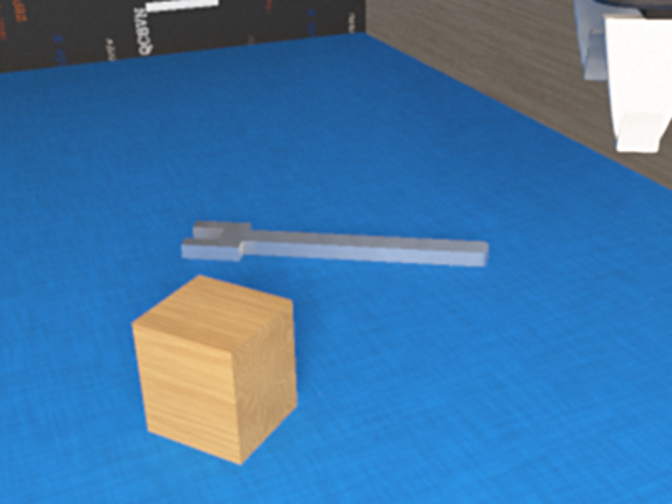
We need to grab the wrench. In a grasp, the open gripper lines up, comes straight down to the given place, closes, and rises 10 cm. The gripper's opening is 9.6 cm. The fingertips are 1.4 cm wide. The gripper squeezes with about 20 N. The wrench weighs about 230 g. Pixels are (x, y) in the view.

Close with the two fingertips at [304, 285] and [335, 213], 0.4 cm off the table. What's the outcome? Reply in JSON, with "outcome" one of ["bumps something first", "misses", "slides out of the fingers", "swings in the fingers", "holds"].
{"outcome": "holds"}
